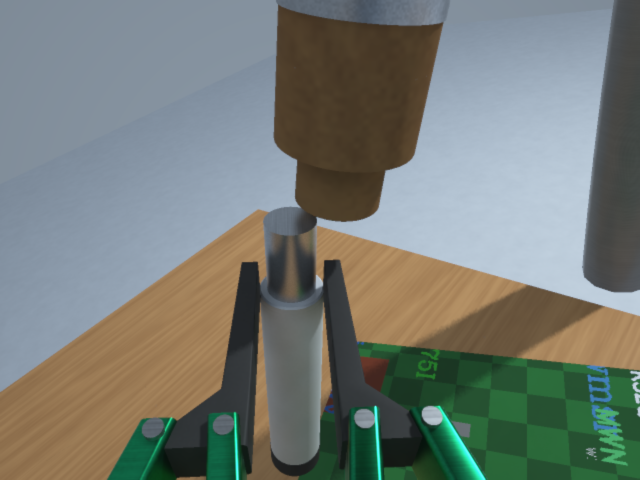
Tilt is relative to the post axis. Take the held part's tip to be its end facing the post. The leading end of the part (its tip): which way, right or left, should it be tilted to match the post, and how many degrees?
Right, 4°

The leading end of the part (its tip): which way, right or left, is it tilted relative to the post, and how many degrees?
Left, 4°

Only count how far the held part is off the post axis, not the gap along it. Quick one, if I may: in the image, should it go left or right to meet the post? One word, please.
left

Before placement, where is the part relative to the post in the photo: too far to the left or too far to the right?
It's too far to the right.

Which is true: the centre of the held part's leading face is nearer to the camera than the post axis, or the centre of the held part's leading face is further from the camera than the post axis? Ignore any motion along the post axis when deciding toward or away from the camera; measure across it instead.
further

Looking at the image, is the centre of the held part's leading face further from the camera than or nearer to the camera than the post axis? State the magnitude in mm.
further, 6.5 mm

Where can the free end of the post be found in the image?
(290,220)

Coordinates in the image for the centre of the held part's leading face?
(336,199)

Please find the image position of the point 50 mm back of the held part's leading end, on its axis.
(359,21)

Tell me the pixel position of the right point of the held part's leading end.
(378,202)

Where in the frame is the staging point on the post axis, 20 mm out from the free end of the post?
(288,158)

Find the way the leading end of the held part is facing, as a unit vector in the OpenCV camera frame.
[-0.08, 0.82, 0.56]

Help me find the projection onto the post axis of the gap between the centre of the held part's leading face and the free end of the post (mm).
3.7 mm

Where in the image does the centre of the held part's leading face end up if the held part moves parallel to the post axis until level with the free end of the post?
(336,209)

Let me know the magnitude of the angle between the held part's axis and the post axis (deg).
4°
